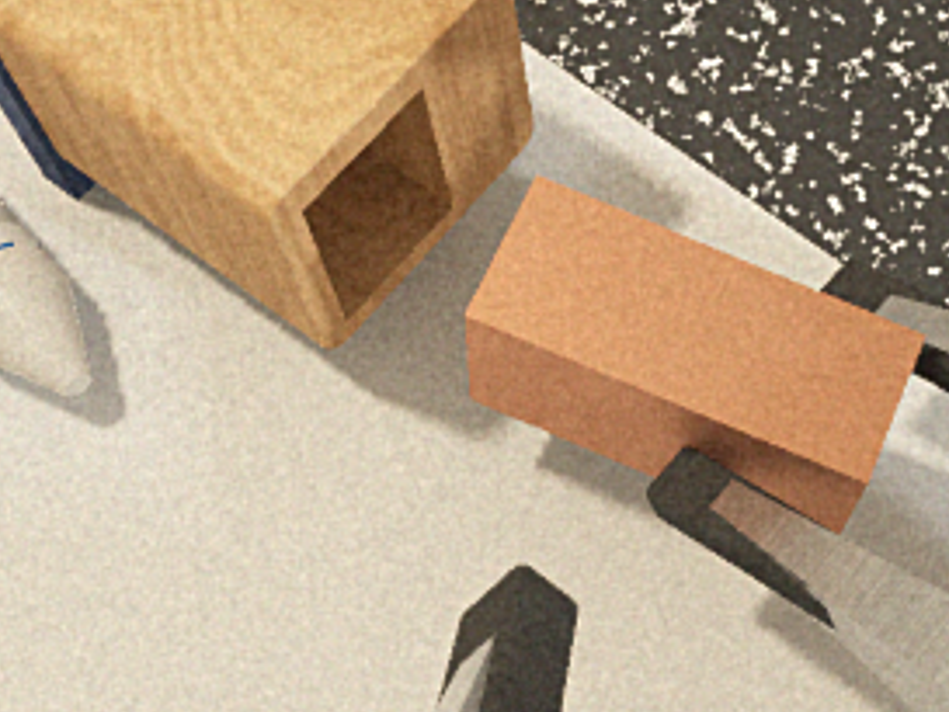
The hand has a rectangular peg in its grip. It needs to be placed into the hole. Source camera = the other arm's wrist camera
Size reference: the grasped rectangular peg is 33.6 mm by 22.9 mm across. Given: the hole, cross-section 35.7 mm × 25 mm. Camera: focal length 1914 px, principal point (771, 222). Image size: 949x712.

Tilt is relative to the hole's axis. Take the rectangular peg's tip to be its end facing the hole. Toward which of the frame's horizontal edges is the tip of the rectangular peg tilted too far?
Toward the bottom edge
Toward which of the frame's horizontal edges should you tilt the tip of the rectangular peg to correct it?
Toward the top edge
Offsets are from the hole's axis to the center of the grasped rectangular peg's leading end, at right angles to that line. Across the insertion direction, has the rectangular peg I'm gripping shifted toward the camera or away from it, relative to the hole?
It has shifted toward the camera.
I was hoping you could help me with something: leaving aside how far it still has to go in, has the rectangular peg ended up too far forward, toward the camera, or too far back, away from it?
forward
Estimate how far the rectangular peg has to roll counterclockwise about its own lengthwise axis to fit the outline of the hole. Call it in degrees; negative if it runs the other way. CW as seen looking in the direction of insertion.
0
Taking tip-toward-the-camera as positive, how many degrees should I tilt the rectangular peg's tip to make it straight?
-11 degrees
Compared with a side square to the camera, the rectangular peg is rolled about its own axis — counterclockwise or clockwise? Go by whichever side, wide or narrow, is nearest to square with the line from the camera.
Clockwise
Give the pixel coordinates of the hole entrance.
(383, 209)
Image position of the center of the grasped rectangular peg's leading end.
(502, 291)
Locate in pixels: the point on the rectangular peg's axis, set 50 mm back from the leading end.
(825, 426)
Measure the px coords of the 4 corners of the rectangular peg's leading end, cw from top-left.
(536, 174), (535, 271), (470, 399), (464, 315)
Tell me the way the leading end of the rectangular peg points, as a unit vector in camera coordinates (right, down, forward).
[-0.92, -0.38, 0.05]
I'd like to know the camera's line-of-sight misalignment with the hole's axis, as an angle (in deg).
65°
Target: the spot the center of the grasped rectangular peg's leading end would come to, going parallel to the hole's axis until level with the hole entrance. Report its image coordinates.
(376, 203)
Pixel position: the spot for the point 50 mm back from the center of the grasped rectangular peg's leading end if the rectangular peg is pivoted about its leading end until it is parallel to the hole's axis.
(785, 488)
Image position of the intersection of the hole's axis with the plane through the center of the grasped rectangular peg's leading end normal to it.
(507, 295)
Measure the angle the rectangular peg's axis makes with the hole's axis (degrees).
16°
